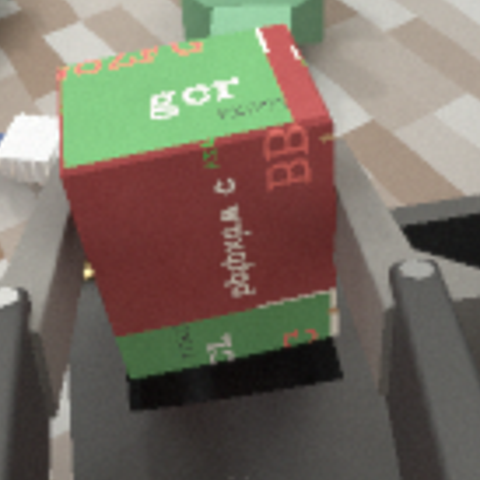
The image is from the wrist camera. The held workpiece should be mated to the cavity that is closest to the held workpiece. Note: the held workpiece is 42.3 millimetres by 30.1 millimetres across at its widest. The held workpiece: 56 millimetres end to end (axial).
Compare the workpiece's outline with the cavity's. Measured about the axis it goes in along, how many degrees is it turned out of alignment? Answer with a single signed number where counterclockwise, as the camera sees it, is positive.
+2.2 degrees
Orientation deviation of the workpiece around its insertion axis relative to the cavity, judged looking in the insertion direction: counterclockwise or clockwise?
counterclockwise
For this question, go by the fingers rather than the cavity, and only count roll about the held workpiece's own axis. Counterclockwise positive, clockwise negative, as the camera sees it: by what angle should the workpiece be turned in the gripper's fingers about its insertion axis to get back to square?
-6.6°
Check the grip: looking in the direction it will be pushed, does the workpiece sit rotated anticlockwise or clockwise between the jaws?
It sits rotated anticlockwise between the jaws.
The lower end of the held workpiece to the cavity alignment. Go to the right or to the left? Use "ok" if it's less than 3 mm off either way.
ok
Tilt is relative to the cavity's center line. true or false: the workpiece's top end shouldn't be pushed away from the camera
true
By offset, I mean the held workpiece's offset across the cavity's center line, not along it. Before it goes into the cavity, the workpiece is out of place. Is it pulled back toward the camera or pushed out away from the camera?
Pushed out
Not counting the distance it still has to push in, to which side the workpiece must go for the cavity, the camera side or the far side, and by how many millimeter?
To the camera side, 4.8 mm.
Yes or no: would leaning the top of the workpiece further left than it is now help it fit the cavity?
no
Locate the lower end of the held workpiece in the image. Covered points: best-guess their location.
(221, 304)
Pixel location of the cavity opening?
(226, 333)
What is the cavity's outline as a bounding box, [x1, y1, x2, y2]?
[119, 261, 344, 412]
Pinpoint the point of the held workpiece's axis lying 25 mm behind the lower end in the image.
(206, 222)
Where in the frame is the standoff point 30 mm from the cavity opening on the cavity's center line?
(218, 242)
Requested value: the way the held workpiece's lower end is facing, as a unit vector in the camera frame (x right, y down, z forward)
[0.10, 0.76, 0.65]
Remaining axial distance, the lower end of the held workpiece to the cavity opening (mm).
4.3 mm
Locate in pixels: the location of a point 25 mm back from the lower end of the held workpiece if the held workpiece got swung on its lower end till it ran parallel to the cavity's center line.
(214, 226)
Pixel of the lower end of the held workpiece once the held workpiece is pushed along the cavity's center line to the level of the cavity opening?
(222, 315)
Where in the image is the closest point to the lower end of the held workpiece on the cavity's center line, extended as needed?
(225, 322)
